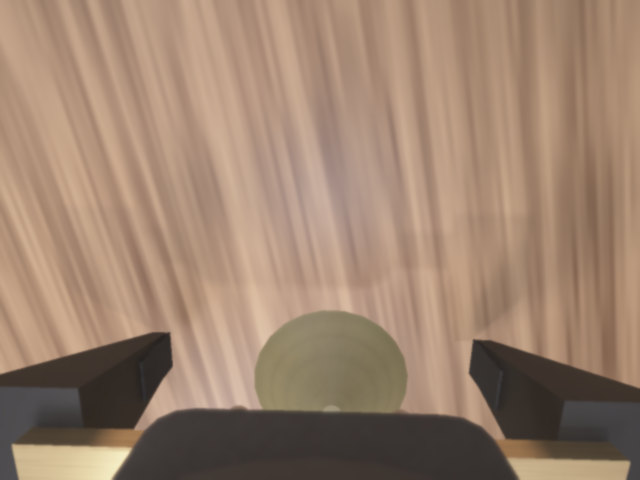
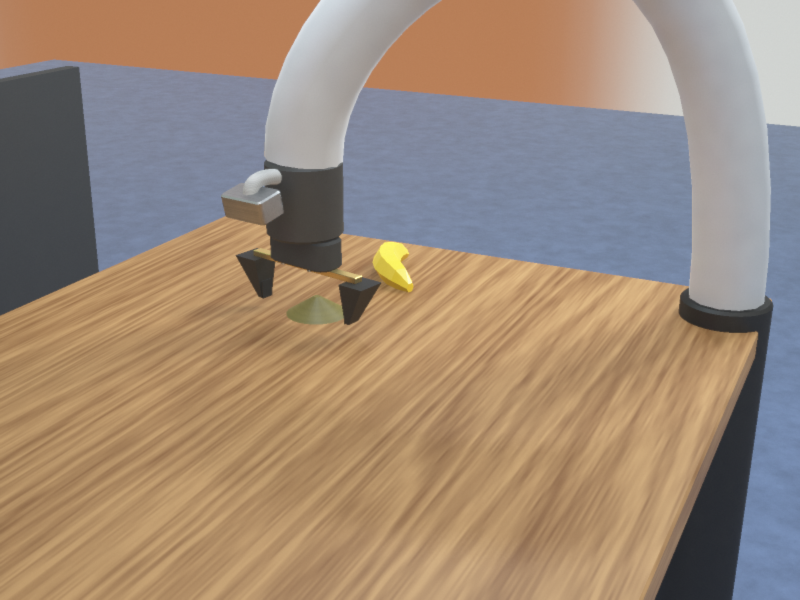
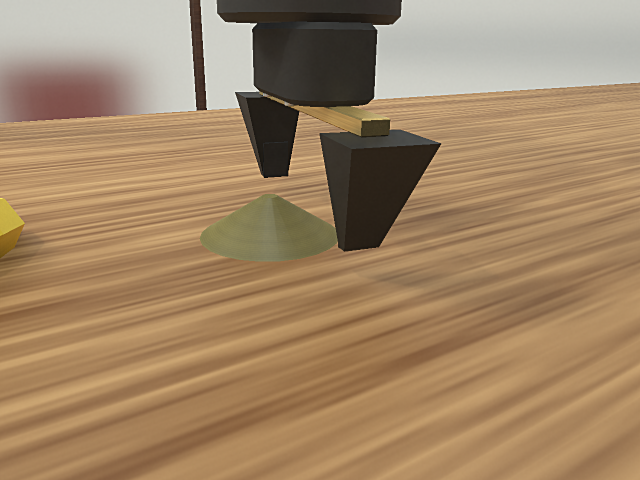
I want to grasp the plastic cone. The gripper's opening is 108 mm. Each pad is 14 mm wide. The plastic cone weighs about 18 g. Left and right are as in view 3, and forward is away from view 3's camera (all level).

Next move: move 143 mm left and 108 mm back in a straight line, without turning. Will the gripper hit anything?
Yes.
